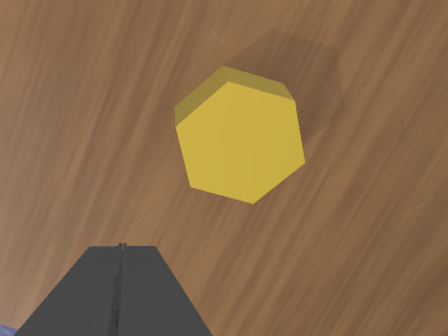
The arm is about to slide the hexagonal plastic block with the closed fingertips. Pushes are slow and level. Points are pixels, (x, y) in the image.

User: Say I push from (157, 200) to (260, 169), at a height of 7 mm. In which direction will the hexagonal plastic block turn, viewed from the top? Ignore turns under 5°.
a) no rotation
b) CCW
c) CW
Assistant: b
